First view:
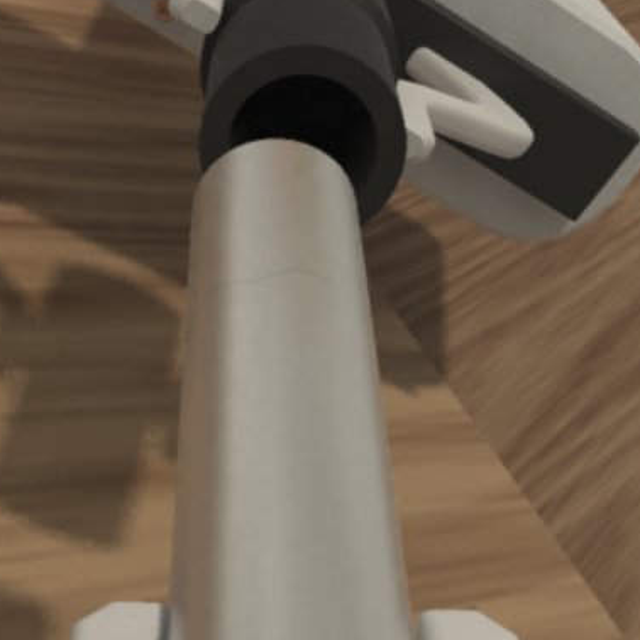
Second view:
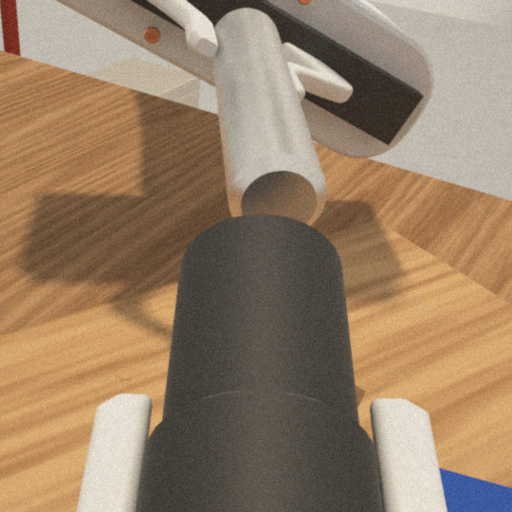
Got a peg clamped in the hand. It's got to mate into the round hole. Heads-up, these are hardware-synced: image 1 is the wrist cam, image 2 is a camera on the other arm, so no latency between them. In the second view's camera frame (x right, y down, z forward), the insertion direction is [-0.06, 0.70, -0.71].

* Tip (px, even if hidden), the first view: x=273, y=203
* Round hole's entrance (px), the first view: x=302, y=148
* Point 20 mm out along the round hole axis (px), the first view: x=304, y=212
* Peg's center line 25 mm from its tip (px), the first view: x=278, y=343
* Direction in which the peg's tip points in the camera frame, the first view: [0.02, -0.62, 0.79]
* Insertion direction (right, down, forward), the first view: [0.05, -0.50, 0.87]
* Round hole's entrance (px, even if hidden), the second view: x=260, y=277
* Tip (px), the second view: x=278, y=204
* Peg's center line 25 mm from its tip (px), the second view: x=264, y=135
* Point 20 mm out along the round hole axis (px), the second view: x=260, y=194
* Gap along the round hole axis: 18.9 mm
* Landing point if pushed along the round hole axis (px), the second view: x=280, y=283
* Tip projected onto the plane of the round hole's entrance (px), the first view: x=274, y=143
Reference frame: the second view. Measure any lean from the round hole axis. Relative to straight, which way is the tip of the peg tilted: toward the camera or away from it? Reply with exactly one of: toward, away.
toward
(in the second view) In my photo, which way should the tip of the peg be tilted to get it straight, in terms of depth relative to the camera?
Away from the camera
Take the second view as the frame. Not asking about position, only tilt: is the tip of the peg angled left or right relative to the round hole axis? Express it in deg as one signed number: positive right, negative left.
6
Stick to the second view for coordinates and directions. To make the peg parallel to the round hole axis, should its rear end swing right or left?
Right
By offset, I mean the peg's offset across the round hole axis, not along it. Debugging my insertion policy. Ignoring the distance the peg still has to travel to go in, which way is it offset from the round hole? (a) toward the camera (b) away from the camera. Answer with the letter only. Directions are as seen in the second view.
b
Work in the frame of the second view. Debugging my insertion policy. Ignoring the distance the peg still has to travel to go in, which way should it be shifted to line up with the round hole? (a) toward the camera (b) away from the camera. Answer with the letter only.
a
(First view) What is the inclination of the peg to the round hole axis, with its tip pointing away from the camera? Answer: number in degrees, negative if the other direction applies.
-8
